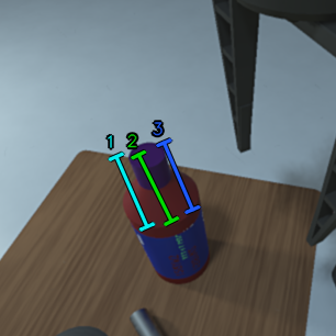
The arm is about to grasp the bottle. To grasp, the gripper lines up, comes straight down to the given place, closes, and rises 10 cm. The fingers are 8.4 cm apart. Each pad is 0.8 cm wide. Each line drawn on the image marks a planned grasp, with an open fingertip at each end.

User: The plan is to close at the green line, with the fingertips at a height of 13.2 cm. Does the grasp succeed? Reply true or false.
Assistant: true
